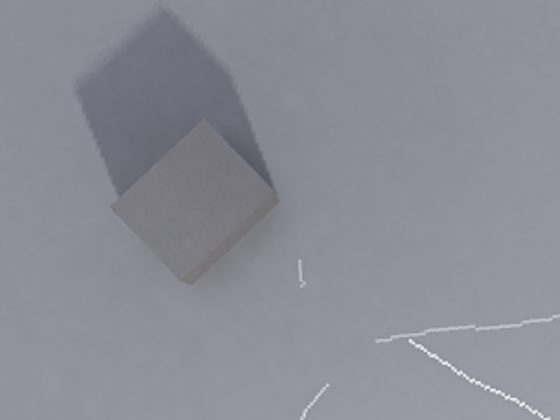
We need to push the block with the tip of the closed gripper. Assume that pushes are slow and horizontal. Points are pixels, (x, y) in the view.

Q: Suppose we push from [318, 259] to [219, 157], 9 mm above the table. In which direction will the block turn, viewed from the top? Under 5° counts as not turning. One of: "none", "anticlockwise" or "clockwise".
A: anticlockwise
